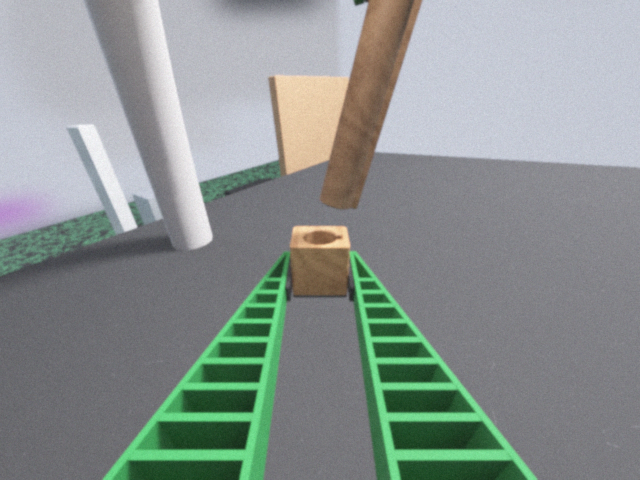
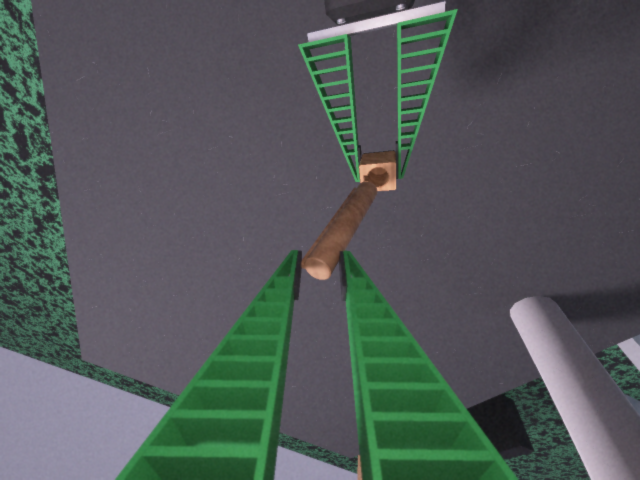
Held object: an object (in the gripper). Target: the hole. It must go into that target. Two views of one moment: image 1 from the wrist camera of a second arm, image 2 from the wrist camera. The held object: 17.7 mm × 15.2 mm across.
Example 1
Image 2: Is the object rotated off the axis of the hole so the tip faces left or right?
Right
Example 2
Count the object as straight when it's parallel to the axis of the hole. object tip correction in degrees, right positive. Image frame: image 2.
-13
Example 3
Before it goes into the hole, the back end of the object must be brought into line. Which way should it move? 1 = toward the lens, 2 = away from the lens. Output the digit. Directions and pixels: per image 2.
1
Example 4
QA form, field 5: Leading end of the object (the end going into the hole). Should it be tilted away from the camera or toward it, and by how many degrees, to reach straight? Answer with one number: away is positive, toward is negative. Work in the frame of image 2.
5°
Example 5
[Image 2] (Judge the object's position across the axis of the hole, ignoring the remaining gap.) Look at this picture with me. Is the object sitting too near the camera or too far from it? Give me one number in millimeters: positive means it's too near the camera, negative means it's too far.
-4.0 mm
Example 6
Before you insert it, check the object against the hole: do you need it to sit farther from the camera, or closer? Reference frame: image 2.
Closer
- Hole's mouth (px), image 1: (319, 236)
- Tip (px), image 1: (335, 203)
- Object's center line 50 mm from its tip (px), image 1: (368, 81)
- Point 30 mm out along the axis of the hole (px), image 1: (319, 173)
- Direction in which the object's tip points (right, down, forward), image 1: [-0.23, 0.88, 0.42]
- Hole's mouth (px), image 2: (377, 177)
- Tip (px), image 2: (367, 190)
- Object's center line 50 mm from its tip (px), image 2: (342, 229)
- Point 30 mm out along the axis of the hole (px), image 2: (376, 195)
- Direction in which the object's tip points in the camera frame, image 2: [0.42, -0.60, 0.68]
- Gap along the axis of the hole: 15.6 mm
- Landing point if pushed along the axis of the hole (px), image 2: (368, 181)
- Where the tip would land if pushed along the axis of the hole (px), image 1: (334, 233)
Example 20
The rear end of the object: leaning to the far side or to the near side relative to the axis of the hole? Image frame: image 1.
Far side
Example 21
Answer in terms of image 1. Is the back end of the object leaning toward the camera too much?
No
